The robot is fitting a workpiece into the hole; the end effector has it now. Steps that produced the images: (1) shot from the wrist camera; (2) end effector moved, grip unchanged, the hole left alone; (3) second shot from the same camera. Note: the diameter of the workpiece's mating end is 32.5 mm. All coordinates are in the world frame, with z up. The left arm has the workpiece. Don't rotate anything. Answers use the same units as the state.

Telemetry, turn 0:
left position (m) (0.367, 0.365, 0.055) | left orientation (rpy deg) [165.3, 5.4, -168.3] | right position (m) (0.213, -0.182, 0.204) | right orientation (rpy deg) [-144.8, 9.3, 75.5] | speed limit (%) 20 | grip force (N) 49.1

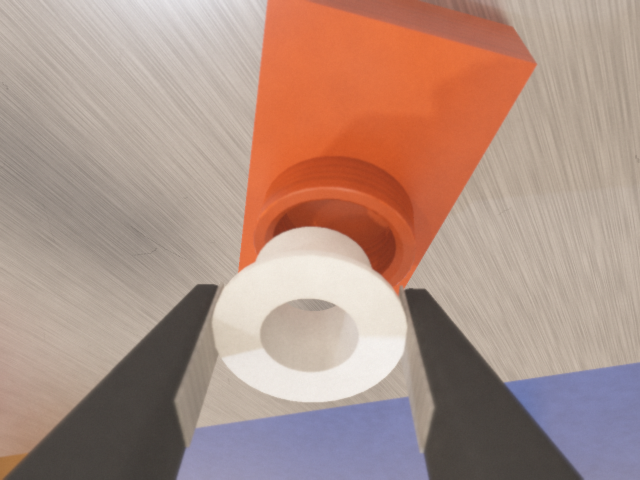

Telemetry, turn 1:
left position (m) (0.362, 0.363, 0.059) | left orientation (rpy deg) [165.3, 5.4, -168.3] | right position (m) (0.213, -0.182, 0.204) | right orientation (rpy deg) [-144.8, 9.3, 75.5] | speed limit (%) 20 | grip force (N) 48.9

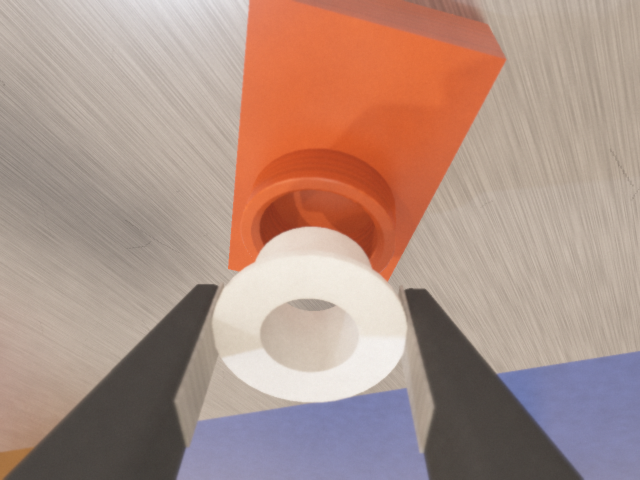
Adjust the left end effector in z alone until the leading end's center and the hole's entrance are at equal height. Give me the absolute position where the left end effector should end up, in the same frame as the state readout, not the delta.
(0.362, 0.363, 0.047)

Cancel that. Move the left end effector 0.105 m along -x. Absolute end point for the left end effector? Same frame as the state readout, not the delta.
(0.257, 0.363, 0.059)
